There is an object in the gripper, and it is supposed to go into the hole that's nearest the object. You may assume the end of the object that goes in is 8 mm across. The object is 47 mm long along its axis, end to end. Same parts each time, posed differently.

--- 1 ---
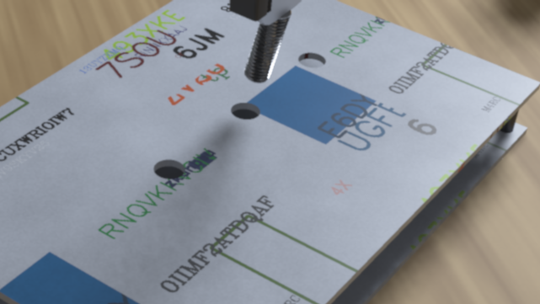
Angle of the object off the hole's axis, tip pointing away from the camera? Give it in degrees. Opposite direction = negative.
8
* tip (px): (256, 74)

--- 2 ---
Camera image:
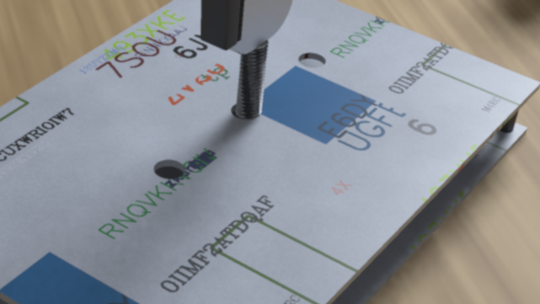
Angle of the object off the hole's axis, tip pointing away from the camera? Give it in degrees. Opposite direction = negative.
0
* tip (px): (248, 112)

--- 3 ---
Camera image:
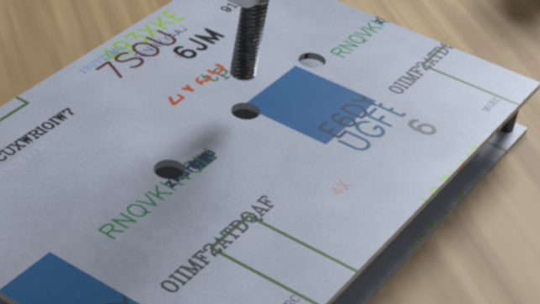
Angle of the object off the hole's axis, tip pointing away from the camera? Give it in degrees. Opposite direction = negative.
-3
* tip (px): (242, 74)

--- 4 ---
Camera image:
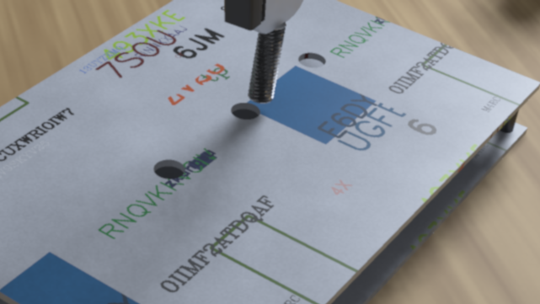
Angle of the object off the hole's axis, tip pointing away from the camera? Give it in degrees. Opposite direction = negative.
-3
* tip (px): (260, 97)
